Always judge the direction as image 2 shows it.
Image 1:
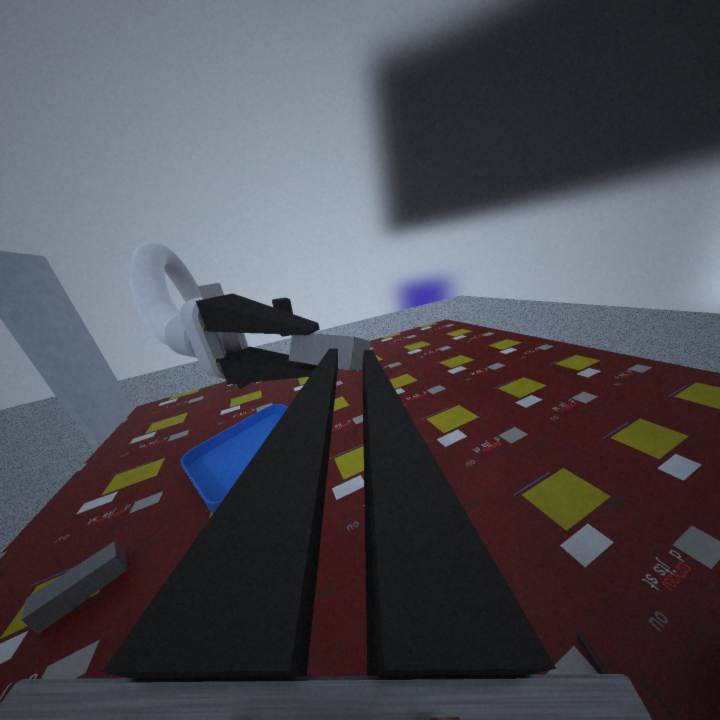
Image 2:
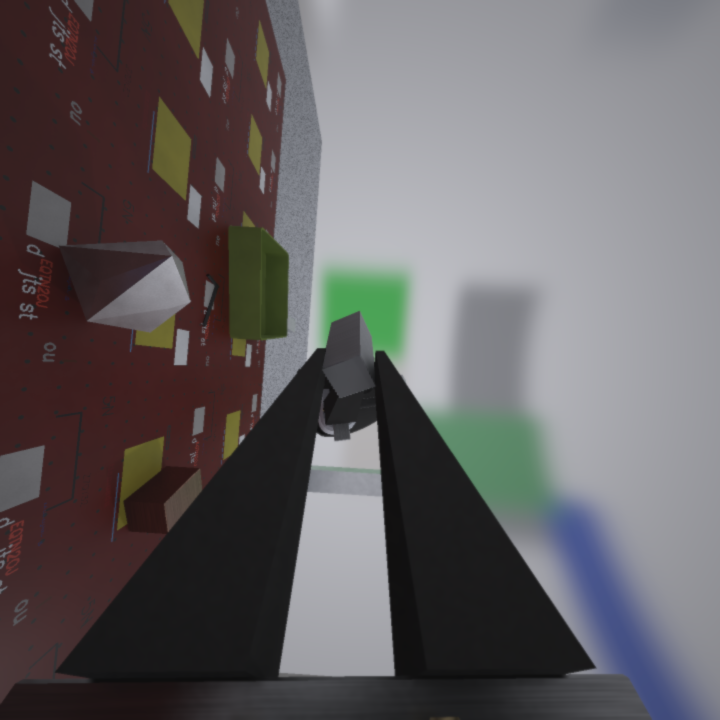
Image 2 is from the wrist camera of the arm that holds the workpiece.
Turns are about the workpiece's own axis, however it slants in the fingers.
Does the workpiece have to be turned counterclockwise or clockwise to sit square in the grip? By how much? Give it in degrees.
Clockwise, 27 degrees

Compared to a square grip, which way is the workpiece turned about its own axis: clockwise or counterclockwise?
Counterclockwise
